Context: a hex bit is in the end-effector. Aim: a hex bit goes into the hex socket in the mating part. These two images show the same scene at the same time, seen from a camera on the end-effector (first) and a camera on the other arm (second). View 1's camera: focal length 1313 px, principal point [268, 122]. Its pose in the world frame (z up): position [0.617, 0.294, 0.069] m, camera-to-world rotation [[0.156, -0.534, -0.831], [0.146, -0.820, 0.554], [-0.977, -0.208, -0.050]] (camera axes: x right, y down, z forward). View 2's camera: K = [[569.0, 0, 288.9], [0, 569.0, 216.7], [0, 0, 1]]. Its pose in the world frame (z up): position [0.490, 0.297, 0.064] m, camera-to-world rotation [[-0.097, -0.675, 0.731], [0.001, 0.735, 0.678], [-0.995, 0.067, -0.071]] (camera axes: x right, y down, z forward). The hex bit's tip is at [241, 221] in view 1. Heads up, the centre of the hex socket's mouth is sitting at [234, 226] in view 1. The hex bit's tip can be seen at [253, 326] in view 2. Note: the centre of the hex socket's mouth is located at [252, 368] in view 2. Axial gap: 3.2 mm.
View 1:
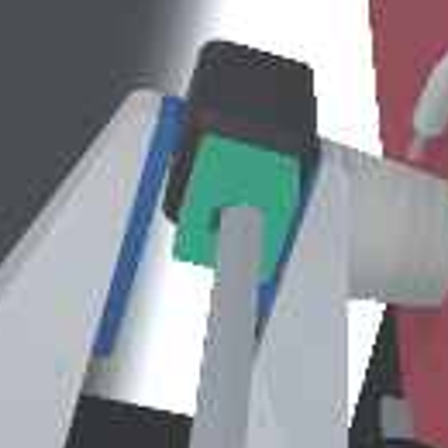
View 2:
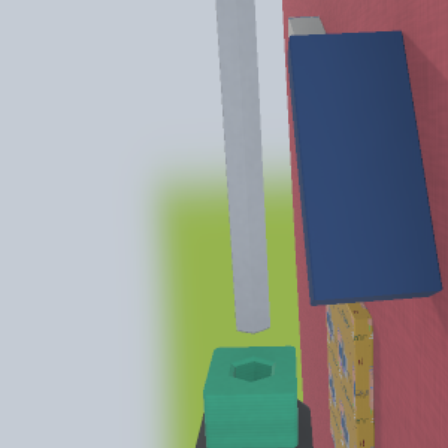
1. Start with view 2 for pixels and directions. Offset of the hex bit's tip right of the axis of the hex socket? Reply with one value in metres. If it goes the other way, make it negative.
0.000

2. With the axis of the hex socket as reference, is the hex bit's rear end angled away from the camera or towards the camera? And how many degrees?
Away, 1 deg

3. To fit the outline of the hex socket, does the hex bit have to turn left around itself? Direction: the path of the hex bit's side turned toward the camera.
Yes

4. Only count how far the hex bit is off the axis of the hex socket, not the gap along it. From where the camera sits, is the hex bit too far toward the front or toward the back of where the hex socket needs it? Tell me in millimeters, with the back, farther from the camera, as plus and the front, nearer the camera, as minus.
+3 mm

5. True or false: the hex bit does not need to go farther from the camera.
True
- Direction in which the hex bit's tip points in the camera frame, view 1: [0.04, -0.46, 0.89]
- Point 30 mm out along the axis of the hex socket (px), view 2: [240, 53]
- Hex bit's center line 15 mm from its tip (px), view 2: [244, 182]
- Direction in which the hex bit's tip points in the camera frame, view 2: [0.04, 0.97, 0.23]
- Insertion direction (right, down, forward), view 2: [0.02, 0.97, 0.24]
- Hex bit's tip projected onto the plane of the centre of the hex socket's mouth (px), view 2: [254, 355]
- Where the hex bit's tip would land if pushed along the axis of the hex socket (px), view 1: [243, 200]

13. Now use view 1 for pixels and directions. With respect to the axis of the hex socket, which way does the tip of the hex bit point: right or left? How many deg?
Right, 1 deg

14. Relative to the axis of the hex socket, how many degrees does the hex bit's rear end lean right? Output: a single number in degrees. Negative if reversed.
-1
